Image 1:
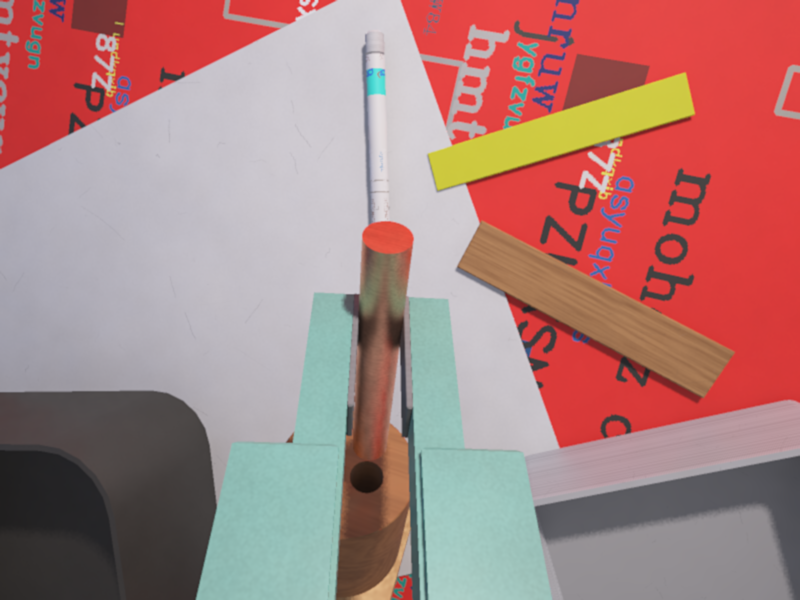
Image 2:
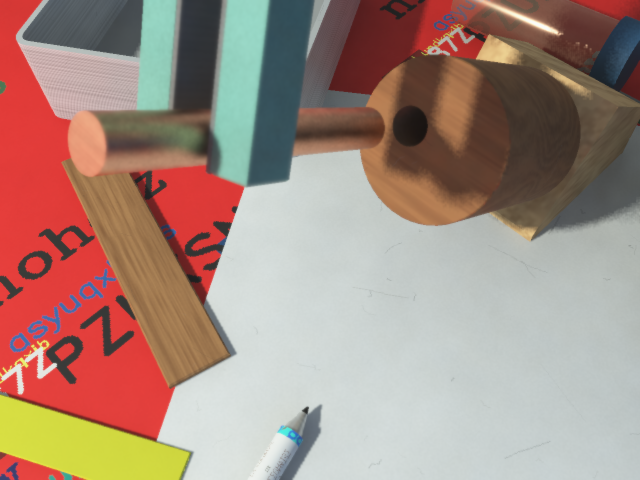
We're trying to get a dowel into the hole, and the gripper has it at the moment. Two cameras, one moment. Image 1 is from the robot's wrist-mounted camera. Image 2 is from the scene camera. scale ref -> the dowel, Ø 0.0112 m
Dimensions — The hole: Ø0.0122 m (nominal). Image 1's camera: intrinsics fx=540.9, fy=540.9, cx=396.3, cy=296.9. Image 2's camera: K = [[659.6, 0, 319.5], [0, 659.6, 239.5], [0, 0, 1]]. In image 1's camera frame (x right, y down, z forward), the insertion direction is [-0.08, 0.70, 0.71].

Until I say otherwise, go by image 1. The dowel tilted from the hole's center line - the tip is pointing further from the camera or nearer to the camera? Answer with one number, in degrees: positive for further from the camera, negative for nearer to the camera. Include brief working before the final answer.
If it were straight, the dowel would be seen about 29° from end-on
It's seen about 30° from end-on
Its rear end leans 30 - 29 = 1° further from the camera, so its tip points nearer to the camera
=> -1
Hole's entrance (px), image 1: (366, 476)
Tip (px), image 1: (369, 444)
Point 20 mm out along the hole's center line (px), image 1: (369, 448)
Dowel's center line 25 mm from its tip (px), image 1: (373, 400)
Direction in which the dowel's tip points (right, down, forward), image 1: [-0.08, 0.71, 0.70]
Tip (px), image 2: (367, 128)
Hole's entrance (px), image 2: (409, 126)
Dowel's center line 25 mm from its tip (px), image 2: (310, 131)
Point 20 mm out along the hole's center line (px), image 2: (372, 127)
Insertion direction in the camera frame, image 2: [0.61, -0.15, 0.77]
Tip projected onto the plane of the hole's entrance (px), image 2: (409, 126)
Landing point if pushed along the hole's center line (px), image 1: (366, 476)
